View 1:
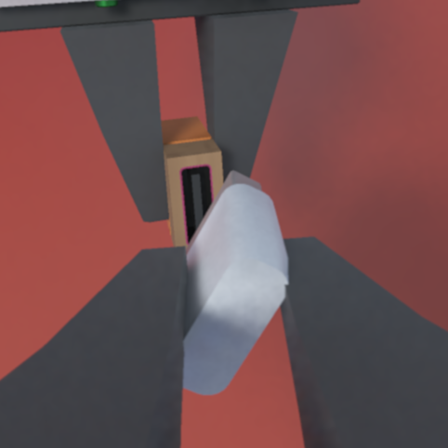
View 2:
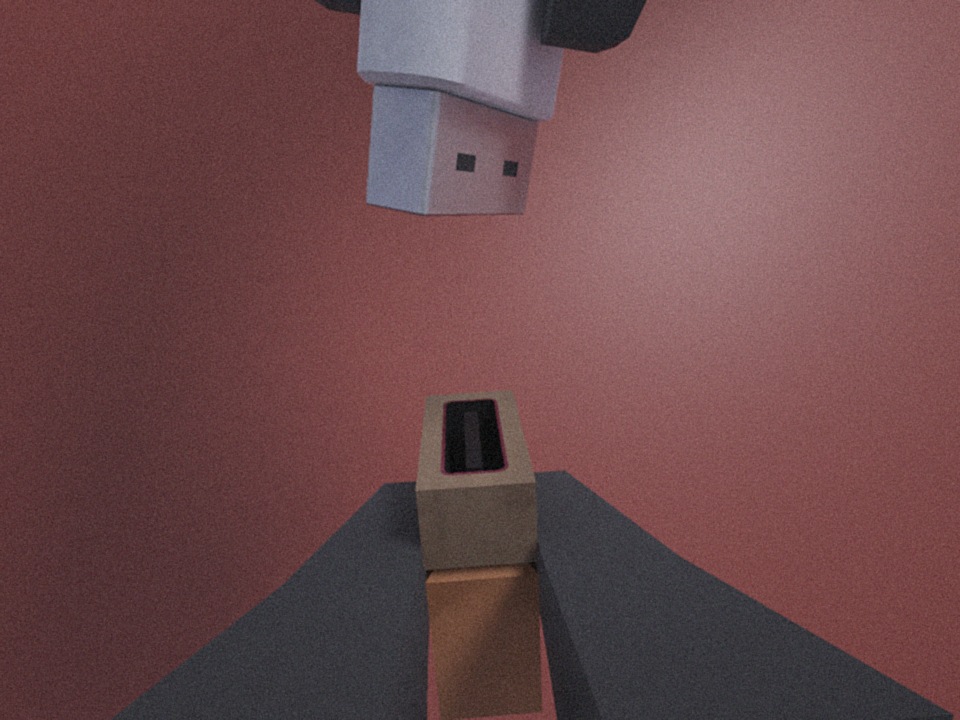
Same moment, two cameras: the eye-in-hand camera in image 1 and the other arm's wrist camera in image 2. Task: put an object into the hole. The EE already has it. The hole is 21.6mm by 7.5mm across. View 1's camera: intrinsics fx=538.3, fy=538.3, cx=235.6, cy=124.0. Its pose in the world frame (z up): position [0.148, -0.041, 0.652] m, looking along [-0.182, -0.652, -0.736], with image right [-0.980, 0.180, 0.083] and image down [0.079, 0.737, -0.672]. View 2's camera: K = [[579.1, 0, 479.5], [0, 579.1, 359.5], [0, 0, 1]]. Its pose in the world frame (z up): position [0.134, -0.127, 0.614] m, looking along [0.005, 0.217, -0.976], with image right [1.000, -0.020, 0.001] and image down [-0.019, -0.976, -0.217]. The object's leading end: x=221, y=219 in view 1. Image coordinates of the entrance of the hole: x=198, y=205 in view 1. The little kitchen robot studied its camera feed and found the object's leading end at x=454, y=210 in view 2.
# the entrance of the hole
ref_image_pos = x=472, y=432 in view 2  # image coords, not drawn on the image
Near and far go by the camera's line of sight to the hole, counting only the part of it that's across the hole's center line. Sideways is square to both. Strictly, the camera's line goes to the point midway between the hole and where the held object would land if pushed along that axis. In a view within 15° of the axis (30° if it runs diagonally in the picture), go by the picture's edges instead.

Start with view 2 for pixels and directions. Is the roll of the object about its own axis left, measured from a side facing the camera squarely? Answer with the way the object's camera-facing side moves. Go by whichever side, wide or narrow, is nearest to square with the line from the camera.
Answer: Yes
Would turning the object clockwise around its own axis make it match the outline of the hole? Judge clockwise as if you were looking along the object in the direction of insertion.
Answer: No
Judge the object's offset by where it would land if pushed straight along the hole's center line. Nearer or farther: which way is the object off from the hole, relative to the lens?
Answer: Nearer
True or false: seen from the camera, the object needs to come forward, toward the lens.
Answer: False
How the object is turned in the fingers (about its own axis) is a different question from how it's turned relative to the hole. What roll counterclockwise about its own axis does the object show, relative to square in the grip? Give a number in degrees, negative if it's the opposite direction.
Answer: -32
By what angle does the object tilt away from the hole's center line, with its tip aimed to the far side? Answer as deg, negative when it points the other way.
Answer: 0
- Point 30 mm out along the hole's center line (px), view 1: x=223, y=263
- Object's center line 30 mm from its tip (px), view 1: x=226, y=310
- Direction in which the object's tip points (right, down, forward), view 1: [-0.05, -0.28, 0.96]
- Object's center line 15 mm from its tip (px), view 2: x=473, y=49
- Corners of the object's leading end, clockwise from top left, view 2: x=362, y=204, x=475, y=205, x=526, y=215, x=424, y=217
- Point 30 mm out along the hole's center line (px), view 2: x=456, y=209
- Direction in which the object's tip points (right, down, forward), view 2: [-0.13, 0.94, 0.32]
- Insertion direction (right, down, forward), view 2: [0.06, 0.94, 0.33]
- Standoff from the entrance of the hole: 31 mm
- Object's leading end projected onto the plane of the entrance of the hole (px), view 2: x=472, y=471
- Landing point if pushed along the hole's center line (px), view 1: x=196, y=167
